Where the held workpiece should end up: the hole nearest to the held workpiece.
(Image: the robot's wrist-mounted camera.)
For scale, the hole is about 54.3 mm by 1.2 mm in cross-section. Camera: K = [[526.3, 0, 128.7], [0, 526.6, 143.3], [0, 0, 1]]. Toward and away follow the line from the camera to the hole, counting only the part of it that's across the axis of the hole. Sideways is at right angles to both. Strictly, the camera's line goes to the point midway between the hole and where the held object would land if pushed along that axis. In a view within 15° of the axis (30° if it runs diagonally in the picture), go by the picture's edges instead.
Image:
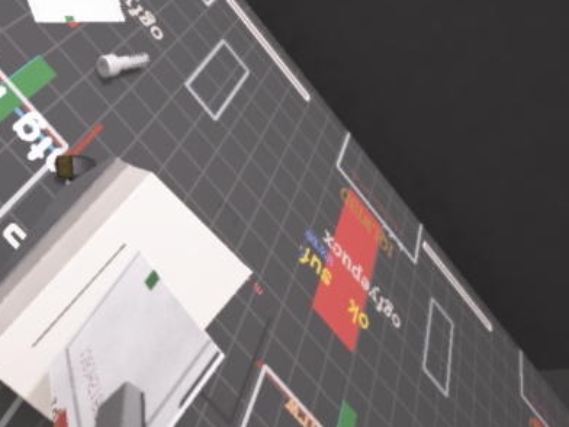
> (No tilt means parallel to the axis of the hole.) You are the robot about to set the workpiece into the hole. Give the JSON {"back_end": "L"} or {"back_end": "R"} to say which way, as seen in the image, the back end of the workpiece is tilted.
{"back_end": "L"}
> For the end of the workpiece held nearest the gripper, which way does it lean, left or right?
left
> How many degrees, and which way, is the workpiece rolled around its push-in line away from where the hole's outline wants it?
6.3° counterclockwise.
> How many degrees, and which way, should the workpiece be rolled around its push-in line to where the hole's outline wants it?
6.3° clockwise.
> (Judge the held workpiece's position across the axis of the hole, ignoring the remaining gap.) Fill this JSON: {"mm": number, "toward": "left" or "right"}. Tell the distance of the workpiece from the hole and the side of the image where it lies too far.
{"mm": 2.9, "toward": "right"}
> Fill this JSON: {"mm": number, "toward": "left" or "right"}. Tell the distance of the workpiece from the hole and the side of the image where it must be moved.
{"mm": 2.9, "toward": "left"}
